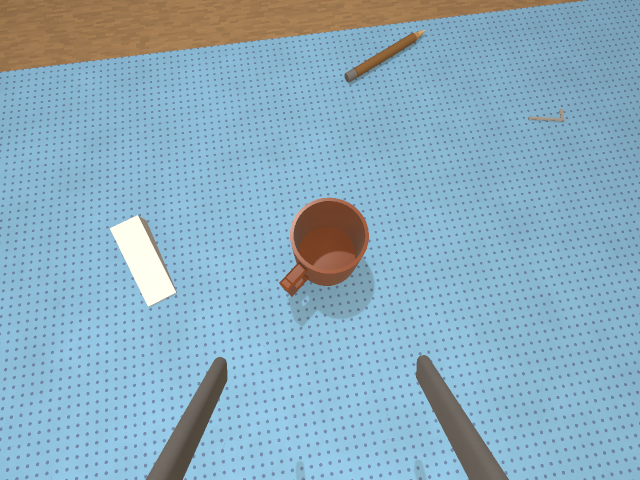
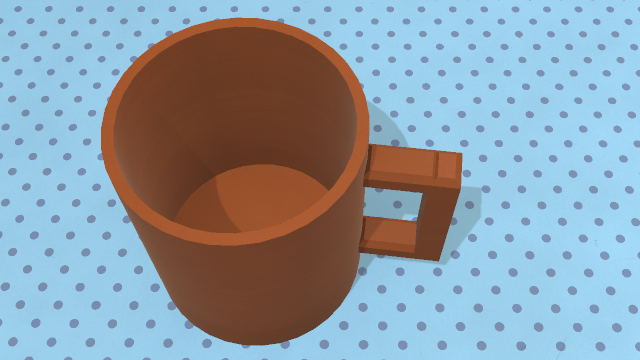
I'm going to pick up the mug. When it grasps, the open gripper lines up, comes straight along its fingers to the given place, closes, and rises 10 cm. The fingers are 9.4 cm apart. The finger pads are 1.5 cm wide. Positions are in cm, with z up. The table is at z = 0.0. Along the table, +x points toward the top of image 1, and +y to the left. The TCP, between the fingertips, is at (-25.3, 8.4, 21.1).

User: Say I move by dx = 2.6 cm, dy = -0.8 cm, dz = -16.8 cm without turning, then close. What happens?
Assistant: The fingers miss it, and close on air.
